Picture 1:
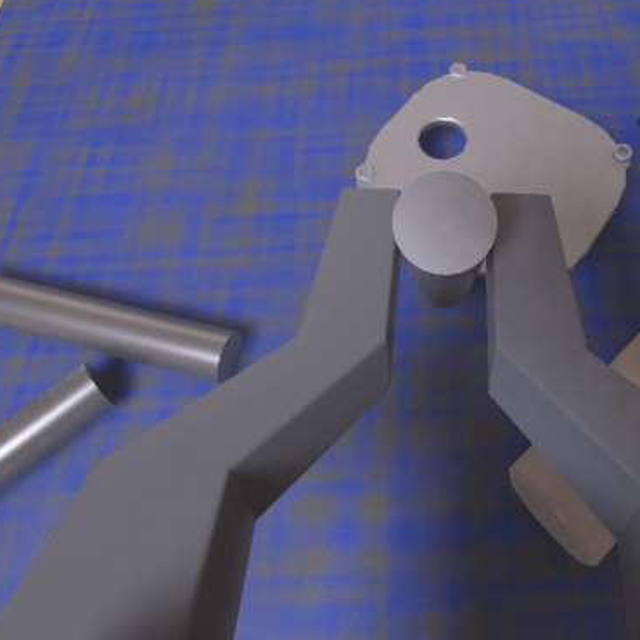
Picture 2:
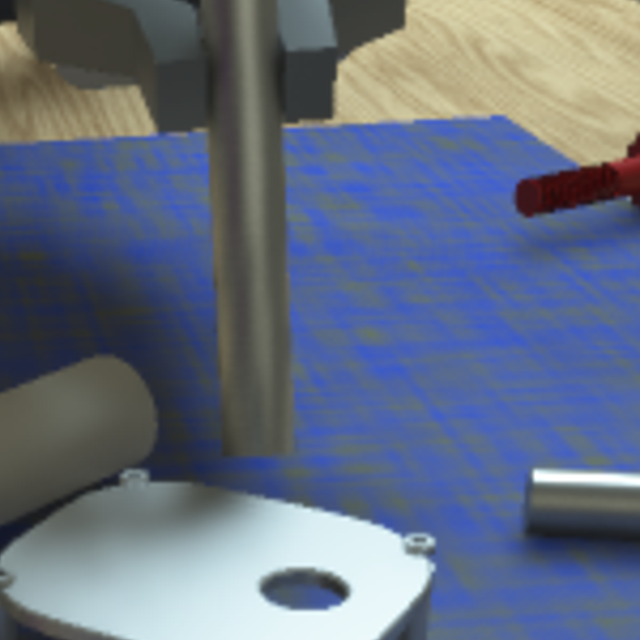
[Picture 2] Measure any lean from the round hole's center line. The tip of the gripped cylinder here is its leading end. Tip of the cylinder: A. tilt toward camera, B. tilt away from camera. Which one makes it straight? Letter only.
B
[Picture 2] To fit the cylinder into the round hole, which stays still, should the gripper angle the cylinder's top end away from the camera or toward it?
Angle the top end 18.5 degrees toward the camera.
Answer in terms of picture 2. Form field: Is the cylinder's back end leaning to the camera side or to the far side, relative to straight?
The back end leans 18.5° to the far side.
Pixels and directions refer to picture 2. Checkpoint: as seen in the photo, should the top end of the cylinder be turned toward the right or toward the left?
right
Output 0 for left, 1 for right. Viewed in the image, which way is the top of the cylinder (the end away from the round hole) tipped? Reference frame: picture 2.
0
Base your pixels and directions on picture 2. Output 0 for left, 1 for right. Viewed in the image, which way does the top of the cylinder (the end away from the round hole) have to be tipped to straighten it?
1
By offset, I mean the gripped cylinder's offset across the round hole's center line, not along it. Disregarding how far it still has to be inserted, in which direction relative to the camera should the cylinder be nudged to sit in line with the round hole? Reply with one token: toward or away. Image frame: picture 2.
toward
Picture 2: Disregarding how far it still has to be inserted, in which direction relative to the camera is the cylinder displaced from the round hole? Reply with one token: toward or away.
away
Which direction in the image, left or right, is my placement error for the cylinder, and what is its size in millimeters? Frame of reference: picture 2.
Left, 7.8 mm
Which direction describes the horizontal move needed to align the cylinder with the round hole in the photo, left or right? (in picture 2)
Right
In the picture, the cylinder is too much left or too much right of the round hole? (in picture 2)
Too much left
